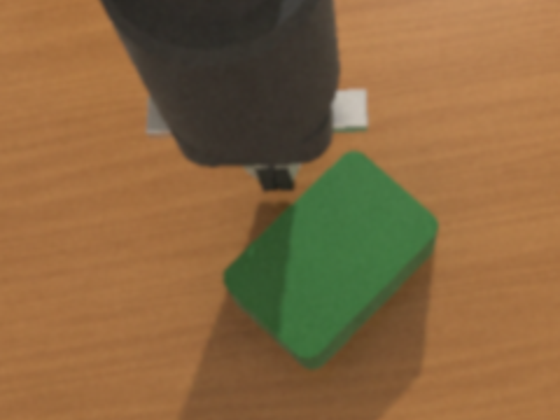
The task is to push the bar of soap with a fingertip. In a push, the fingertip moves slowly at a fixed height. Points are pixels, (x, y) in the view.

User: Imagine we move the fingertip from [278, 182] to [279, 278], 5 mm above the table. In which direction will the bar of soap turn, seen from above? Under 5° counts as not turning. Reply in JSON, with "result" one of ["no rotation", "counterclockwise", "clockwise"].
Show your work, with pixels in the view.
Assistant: In the view, it goes mostly down.
The center of mass is at [333, 260]. Projected to the push's height, it's at [334, 265].
The push's line passes left of the center of mass.
Pushing down, left of the center of mass, turns it counterclockwise.
Answer: {"result": "counterclockwise"}
